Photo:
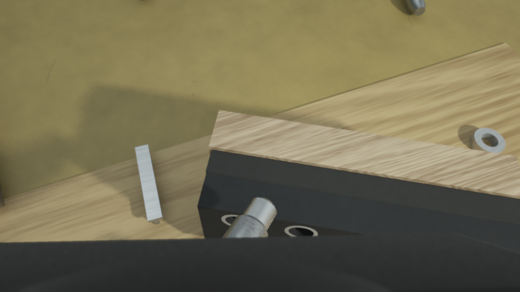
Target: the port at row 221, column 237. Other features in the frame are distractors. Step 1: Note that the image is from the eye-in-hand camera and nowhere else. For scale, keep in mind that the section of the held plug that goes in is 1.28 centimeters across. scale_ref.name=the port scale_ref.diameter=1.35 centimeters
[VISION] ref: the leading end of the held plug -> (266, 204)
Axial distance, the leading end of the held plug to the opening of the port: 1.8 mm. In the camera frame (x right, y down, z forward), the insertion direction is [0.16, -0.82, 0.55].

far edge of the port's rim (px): (237, 226)
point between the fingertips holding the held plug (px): (234, 250)
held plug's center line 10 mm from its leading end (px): (255, 220)
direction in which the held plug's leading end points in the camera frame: [0.47, -0.64, 0.60]
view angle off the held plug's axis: 60°
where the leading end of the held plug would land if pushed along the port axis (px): (266, 200)
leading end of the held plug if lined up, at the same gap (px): (236, 224)

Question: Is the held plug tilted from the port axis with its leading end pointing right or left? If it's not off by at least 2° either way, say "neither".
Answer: right

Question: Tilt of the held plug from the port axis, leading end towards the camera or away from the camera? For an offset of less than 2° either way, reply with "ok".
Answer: away

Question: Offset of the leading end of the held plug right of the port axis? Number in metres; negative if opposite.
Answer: 0.012

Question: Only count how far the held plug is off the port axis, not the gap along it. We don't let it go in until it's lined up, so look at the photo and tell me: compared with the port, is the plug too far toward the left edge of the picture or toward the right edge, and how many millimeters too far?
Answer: Toward the right edge, 12 mm

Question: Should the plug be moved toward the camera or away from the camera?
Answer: away from the camera

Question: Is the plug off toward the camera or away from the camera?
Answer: toward the camera
